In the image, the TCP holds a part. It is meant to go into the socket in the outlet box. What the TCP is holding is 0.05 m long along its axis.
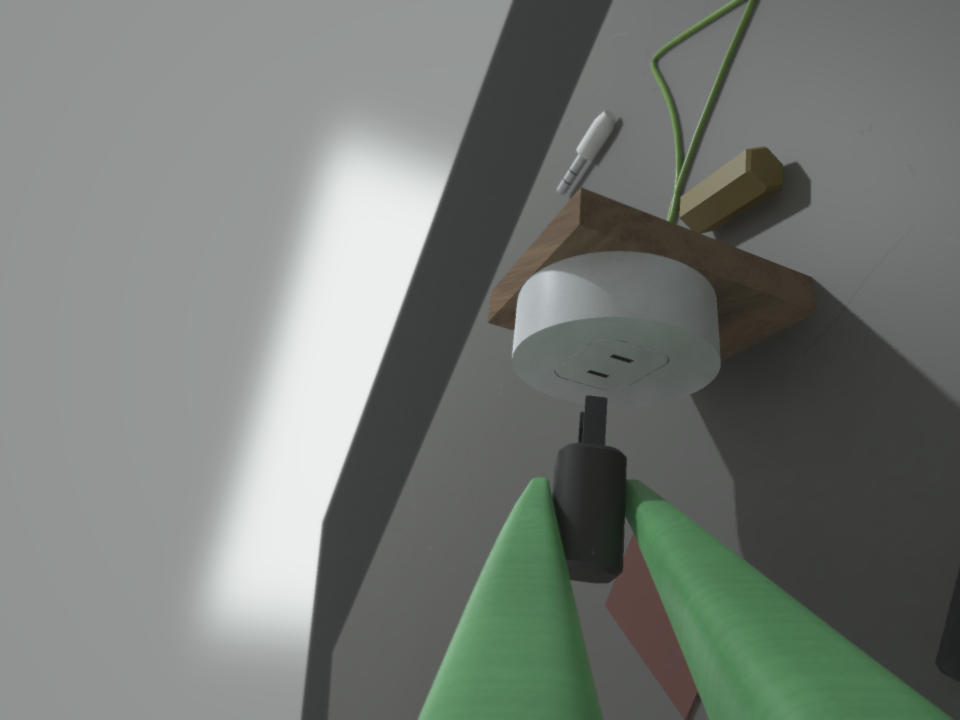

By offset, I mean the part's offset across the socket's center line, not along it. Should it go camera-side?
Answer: Yes.
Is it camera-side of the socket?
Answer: No.
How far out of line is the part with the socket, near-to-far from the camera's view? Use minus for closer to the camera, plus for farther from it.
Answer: +7.0 mm
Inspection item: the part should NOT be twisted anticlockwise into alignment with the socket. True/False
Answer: True
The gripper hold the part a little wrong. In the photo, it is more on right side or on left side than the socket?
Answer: Left side
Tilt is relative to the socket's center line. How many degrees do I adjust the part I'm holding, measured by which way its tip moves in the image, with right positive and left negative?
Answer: -1.7°
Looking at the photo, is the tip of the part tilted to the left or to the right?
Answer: To the right.
